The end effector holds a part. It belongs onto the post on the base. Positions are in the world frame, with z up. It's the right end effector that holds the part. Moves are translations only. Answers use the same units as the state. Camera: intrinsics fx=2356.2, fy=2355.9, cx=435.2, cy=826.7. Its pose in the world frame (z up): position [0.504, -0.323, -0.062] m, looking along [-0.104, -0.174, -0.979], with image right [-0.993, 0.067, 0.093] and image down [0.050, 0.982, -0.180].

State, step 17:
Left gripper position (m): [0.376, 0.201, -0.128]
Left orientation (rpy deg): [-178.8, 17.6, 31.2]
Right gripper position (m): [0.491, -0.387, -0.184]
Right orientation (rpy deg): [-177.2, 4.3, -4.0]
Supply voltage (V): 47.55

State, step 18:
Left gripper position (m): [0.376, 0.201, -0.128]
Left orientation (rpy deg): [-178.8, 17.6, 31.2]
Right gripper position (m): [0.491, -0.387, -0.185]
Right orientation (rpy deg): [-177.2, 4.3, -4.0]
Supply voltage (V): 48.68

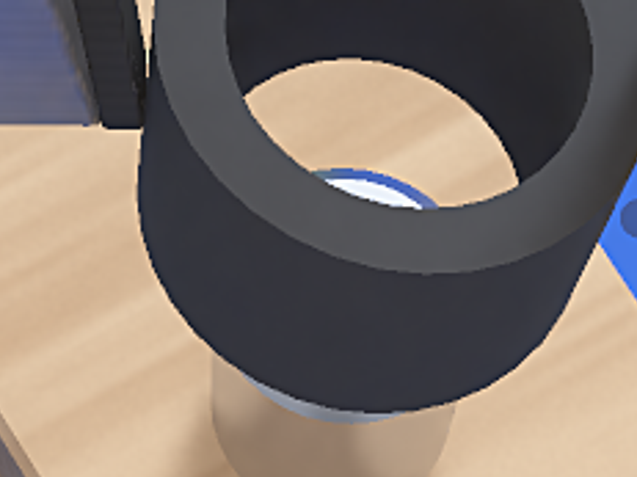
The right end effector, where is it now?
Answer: [0.491, -0.387, -0.185]
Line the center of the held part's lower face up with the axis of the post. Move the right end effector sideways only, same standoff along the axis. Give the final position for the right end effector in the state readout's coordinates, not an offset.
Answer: [0.491, -0.388, -0.185]
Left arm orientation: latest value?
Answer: [-178.8, 17.6, 31.2]
